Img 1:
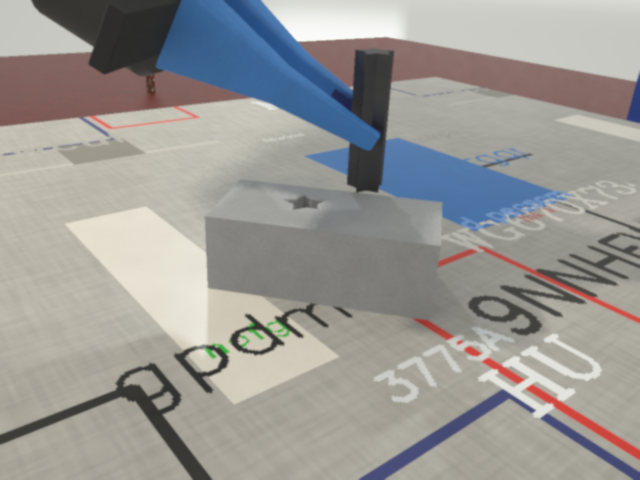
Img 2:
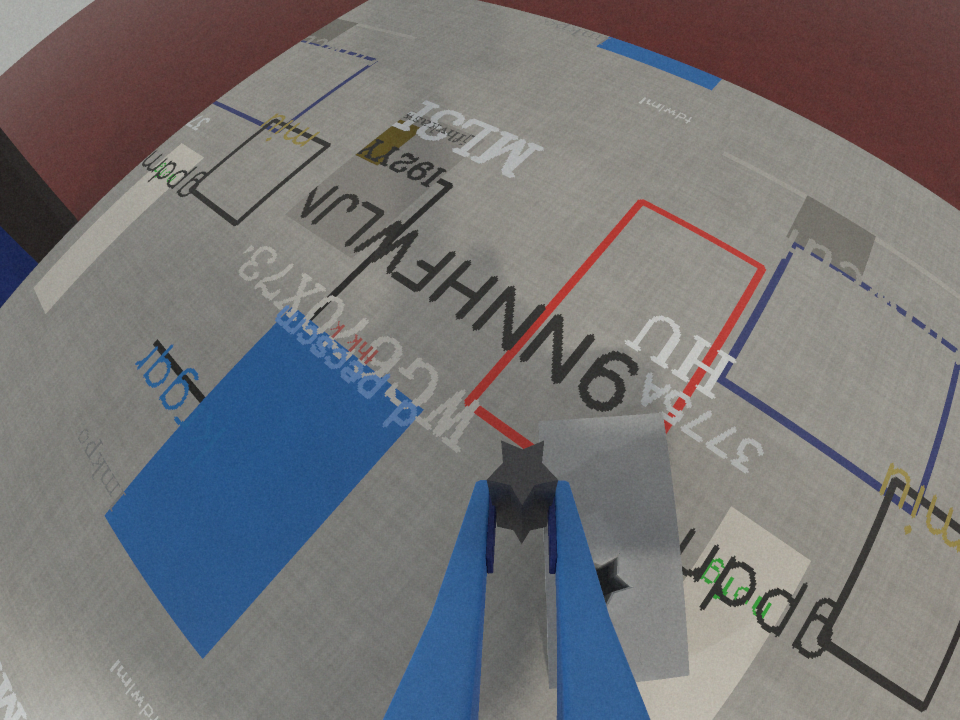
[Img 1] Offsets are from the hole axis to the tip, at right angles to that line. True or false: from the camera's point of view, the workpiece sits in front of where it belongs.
False

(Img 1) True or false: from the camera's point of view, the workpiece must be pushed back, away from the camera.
False

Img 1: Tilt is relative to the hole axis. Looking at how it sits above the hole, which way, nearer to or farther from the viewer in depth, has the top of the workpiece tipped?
Toward the viewer

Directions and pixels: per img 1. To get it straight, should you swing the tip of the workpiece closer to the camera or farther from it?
closer

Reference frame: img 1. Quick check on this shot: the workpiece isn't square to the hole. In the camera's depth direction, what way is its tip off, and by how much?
Away from the camera, 2°

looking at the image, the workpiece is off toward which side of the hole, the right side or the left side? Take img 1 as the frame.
the right side

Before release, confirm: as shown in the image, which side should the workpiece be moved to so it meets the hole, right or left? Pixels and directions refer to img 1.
Left

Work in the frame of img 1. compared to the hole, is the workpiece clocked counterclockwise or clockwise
clockwise

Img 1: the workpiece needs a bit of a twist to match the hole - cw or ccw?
ccw
